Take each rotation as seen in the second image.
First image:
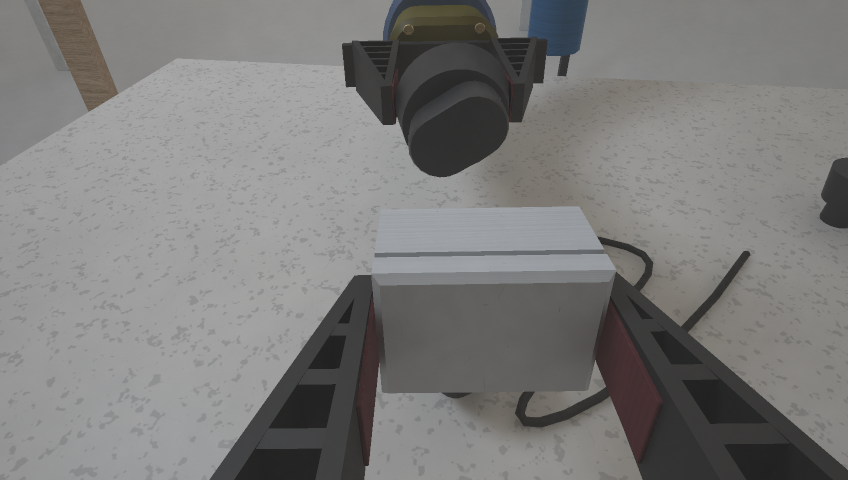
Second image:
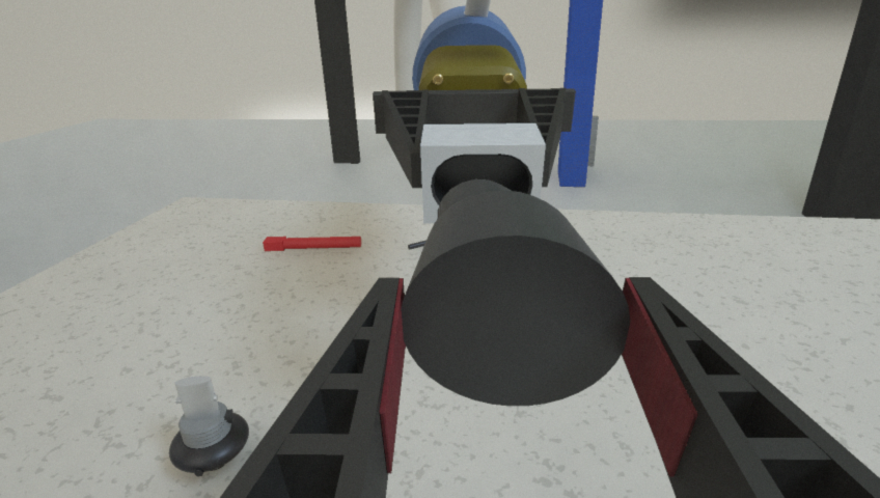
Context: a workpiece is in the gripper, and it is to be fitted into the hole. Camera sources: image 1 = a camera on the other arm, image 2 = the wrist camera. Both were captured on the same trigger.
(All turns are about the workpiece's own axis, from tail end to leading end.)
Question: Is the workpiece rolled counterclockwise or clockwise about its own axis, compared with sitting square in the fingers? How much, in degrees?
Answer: clockwise, 31 degrees
